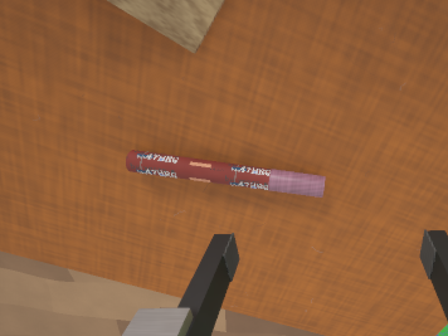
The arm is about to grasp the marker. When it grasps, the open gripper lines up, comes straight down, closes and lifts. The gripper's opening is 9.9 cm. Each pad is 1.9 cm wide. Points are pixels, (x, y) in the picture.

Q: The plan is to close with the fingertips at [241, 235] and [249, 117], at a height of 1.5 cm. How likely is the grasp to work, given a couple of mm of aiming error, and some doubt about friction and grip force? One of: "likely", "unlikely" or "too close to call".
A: unlikely
